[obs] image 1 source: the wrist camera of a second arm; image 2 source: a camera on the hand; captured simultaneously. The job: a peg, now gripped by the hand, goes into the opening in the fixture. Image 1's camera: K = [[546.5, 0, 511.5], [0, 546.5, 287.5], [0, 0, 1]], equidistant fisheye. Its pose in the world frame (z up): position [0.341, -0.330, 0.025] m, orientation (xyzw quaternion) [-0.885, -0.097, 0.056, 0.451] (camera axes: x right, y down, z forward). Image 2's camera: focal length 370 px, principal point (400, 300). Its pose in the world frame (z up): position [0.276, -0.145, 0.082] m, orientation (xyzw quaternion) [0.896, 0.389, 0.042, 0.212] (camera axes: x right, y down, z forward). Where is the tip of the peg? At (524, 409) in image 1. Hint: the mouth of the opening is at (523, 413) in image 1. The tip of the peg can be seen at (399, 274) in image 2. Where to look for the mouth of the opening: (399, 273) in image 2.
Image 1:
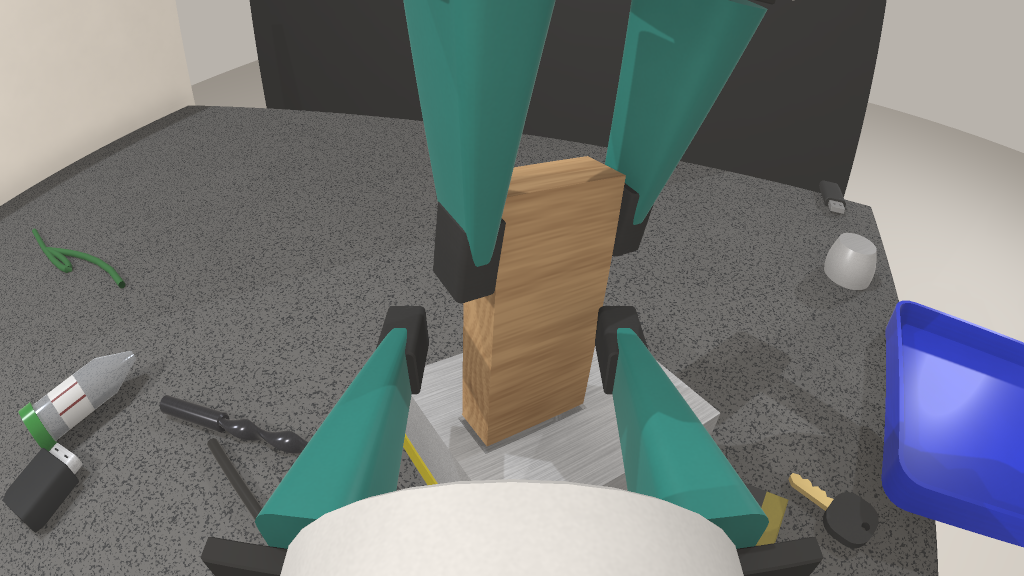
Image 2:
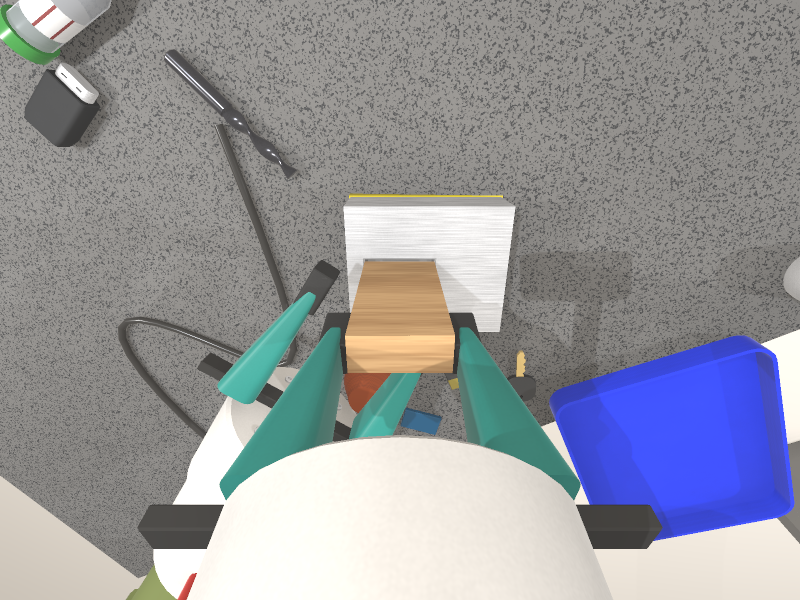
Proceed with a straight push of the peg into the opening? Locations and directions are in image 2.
Yes. It's lined up and straight, so guide it straight in.

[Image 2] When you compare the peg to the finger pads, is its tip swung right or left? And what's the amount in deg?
left, 0.2 degrees
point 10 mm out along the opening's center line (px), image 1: (526, 392)
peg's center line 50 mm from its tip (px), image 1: (537, 285)
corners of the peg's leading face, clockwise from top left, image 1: (462, 414), (556, 376), (583, 403), (486, 446)
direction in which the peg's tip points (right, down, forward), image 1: [-0.06, 0.84, 0.54]
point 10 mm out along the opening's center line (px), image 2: (399, 279)
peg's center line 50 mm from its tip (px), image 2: (399, 313)
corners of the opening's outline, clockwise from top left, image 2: (364, 260), (434, 260), (433, 286), (365, 286)
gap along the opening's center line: 1.9 mm
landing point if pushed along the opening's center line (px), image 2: (399, 273)
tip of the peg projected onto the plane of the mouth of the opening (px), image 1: (523, 413)
